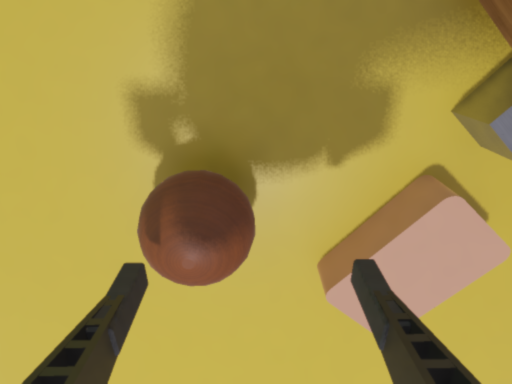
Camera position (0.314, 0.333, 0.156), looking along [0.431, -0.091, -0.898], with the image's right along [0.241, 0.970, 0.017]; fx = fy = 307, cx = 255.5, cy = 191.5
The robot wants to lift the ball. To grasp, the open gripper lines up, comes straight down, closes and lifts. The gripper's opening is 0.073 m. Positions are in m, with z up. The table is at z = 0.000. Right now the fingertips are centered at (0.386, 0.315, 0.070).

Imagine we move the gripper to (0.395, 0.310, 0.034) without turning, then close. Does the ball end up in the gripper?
No.

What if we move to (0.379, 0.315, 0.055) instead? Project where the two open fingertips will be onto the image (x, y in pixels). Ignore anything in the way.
(151, 233) and (338, 230)

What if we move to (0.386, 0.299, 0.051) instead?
(125, 249) and (300, 247)
